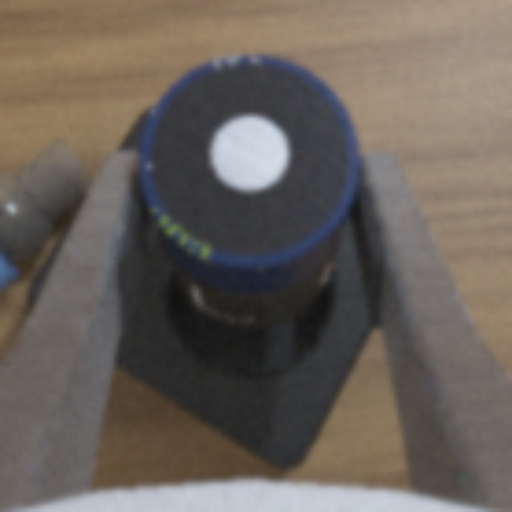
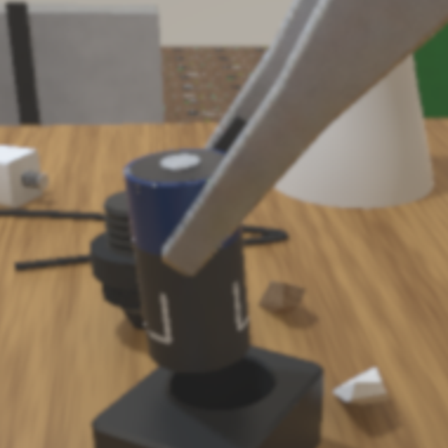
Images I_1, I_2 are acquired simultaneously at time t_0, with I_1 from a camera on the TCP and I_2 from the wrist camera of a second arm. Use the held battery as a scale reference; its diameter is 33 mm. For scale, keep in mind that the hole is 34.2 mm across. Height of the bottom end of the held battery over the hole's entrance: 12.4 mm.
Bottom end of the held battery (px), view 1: (251, 244)
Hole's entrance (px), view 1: (250, 286)
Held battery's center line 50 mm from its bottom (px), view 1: (250, 175)
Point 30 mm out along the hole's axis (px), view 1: (250, 267)
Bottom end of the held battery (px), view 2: (200, 346)
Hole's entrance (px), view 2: (221, 379)
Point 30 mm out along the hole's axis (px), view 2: (220, 298)
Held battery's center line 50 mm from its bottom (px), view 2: (184, 200)
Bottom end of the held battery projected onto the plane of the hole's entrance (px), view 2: (201, 379)
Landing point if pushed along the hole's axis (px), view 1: (251, 253)
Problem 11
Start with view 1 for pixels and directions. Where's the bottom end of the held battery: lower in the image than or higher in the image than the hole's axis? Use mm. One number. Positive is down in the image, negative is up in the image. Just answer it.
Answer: -6.8
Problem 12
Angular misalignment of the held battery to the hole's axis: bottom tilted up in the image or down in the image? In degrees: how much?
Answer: Down, 4 degrees
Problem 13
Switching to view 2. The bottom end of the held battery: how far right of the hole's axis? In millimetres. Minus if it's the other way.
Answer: -6.7
